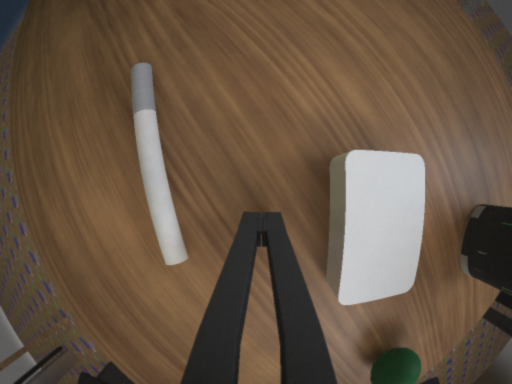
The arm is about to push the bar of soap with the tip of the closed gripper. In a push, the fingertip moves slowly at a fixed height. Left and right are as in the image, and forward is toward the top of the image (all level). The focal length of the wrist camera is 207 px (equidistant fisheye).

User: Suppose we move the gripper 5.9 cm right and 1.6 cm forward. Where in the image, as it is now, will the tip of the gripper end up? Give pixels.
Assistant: (358, 193)

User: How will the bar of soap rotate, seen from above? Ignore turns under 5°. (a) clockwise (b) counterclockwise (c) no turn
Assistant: a
